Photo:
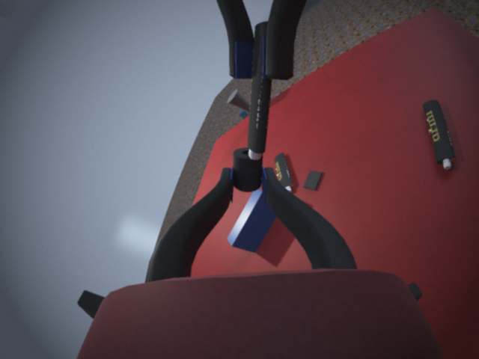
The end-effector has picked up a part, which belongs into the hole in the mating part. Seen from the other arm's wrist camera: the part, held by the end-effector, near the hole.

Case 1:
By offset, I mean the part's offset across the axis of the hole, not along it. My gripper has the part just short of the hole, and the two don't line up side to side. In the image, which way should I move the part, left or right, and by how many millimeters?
Left, 4 mm

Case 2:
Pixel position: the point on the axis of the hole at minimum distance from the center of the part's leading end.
(248,151)

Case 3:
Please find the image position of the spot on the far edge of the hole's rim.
(248,150)

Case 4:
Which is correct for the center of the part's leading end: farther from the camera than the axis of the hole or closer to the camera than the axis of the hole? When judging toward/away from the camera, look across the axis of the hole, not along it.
Closer

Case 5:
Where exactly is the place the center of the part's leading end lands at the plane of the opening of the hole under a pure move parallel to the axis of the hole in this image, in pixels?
(254,158)

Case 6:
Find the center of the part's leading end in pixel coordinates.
(254,157)

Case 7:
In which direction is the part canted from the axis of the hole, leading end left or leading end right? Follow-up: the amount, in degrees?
Left, 3°

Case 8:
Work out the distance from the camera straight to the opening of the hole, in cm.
11.8 cm

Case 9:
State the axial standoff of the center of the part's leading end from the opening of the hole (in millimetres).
1 mm

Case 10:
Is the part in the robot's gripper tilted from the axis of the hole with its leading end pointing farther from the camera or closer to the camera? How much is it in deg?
Closer, 1°

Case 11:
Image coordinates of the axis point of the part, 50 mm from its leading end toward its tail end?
(262,67)

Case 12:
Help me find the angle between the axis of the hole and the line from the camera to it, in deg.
68°
